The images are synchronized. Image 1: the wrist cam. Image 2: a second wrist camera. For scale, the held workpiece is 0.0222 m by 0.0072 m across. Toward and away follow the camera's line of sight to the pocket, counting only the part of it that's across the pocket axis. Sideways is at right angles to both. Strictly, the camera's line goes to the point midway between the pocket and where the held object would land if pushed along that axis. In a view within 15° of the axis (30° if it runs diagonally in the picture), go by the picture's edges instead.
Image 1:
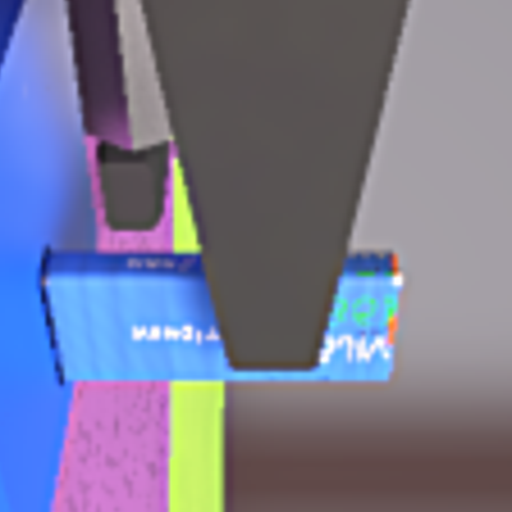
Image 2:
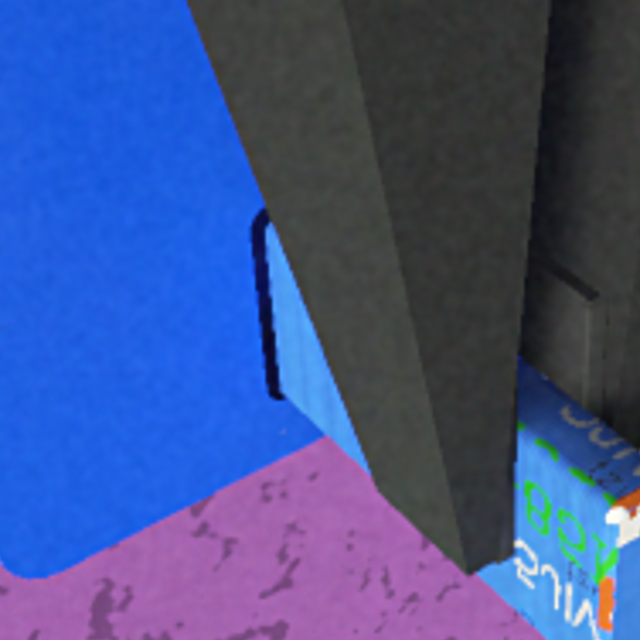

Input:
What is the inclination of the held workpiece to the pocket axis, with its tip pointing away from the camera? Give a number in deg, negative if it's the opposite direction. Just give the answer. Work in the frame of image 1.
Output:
0
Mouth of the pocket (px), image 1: (54, 317)
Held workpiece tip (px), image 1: (55, 317)
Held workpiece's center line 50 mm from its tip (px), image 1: (385, 318)
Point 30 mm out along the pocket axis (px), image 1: (252, 317)
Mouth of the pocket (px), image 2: (298, 296)
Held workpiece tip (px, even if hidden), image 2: (298, 296)
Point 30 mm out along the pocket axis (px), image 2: (482, 455)
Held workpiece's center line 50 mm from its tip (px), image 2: (630, 583)
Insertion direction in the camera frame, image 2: [-0.62, -0.55, 0.56]
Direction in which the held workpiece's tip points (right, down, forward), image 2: [-0.62, -0.55, 0.56]
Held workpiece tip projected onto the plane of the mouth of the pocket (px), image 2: (298, 296)
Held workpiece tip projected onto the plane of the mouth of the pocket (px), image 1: (54, 317)
